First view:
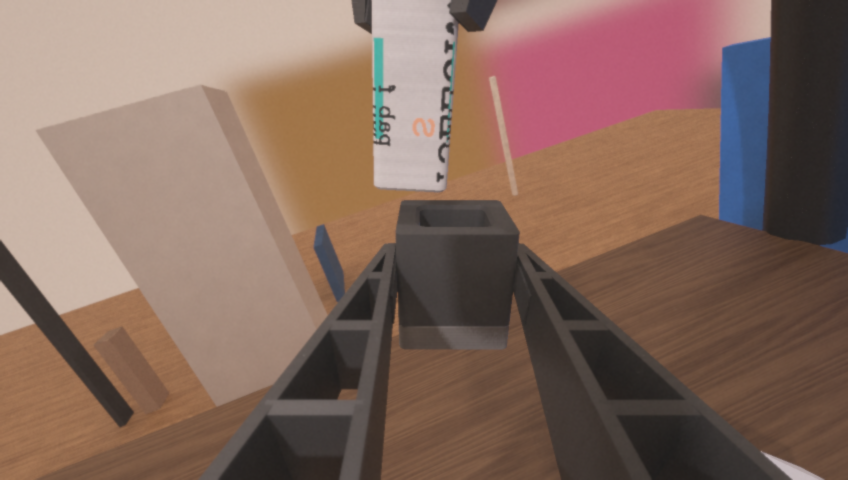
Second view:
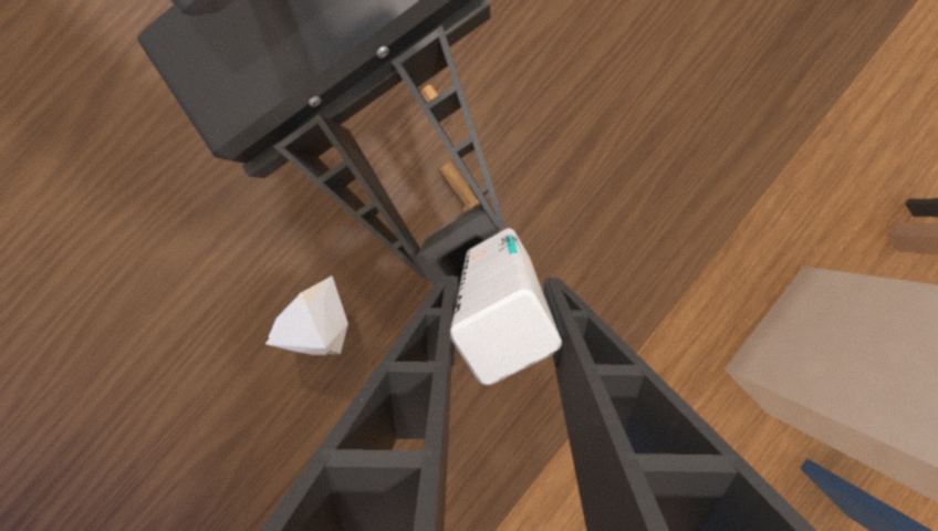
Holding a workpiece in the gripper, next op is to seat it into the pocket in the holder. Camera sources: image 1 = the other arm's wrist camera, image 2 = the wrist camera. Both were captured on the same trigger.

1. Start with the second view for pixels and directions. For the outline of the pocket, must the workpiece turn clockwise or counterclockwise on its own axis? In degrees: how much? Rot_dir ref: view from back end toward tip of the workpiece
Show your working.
Across its tip, its midline runs from (477, 268) to (519, 245)
Matched to the pocket, that would run from (477, 269) to (519, 244)
So it's rolled about 2° clockwise
Answer: Counterclockwise, 2°
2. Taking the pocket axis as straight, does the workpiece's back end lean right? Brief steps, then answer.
Tip at (498, 257)
50 mm back along its center line: (502, 305)
If it were straight, that would be at (511, 304)
The difference has a component of 9.4 px left
At about 3.73 px/mm, that's 9.4 / 3.73 = 2.5 mm
Its back end leans asin(2.5 / 50) = 3° that way, so its tip points right
Answer: No
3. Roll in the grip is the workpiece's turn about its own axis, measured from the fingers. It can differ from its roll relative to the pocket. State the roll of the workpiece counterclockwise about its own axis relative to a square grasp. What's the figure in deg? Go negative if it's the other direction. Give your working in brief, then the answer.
Across its tip, its midline runs from (477, 268) to (519, 245)
Square in the fingers, that would run from (473, 256) to (522, 257)
So it's rolled about 32° counterclockwise
Answer: +32
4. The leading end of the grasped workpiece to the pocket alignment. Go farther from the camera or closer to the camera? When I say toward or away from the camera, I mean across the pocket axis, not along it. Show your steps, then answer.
The second view: tip at (498, 257), pocket at (468, 265)
The first view: tip at (411, 183), pocket at (453, 215)
Let g be the gap along the axis, d the offset away from the second view's camera, and s the offset to the right in the second view
s ≈ 12.4 mm
In the second view it looks -3.3 mm out along the axis: 0.28 g + 0.95 d - 0.13 s = -3.3
In the first view it looks 9.3 mm out along the axis: 0.94 g + 0.33 d + 0.12 s = 9.3
Solving: g = 10.0 mm, d = -4.7 mm
Answer: Farther
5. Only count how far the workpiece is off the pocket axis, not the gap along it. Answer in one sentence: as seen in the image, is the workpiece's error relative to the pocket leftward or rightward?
Its error is rightward.
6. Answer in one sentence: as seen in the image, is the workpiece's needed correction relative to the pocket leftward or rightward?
Its needed correction is leftward.
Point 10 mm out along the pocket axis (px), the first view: (455, 184)
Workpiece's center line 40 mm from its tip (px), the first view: (416, 34)
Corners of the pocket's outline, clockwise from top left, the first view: (419, 205), (484, 205), (493, 225), (419, 225)
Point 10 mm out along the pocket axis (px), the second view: (468, 272)
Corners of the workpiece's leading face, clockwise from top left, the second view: (467, 253), (510, 228), (529, 261), (486, 284)
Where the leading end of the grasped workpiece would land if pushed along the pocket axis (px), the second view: (496, 251)
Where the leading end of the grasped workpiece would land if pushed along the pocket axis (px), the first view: (411, 213)
